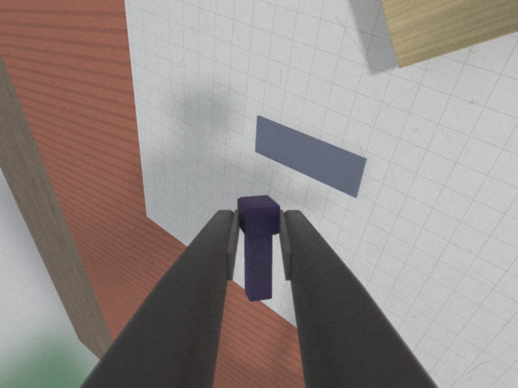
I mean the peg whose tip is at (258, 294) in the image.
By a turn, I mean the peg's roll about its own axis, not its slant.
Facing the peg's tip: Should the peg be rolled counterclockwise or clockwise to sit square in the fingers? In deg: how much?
counterclockwise, 16°
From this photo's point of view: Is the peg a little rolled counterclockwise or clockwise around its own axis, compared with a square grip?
counterclockwise
